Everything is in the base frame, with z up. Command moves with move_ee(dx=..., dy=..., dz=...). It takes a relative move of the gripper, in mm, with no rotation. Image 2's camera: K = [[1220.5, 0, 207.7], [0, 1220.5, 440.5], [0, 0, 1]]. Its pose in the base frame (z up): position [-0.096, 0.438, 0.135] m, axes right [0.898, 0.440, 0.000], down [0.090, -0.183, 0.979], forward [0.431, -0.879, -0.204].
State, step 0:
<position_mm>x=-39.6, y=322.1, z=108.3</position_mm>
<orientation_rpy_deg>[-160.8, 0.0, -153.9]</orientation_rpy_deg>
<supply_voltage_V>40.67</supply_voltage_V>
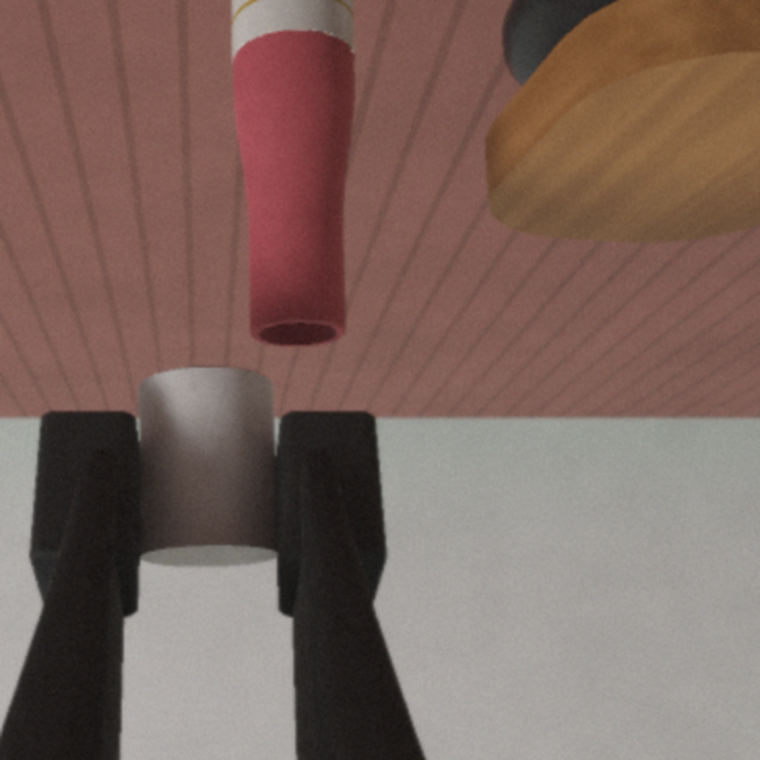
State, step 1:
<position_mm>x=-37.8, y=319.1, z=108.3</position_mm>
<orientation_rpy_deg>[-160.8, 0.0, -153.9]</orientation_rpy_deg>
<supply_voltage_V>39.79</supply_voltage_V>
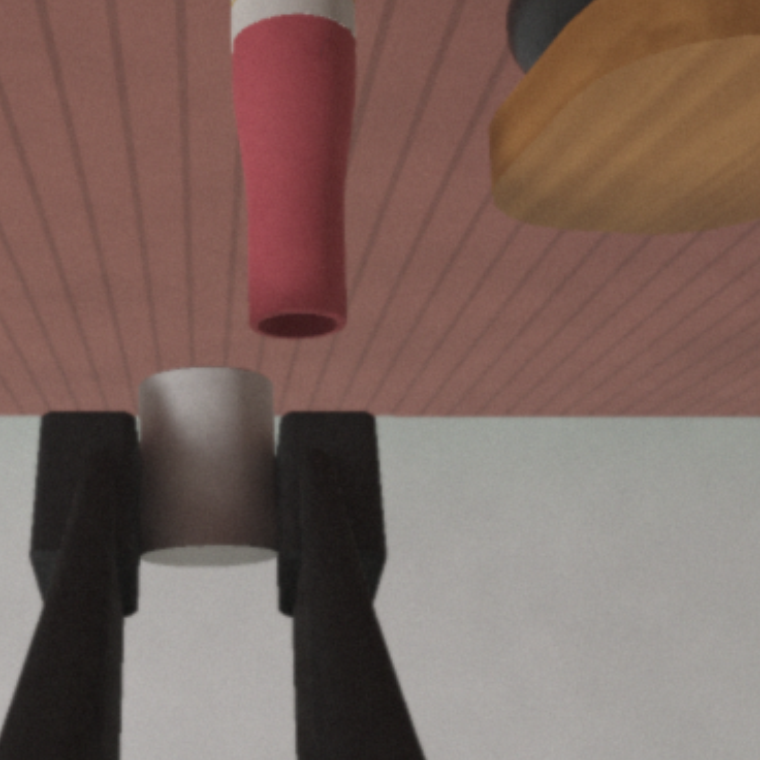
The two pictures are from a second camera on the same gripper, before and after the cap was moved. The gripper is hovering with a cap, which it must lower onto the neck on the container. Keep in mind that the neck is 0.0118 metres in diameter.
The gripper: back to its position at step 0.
move_ee(dx=-1.8, dy=3.0, dz=0.0)

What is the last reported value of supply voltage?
39.79 V
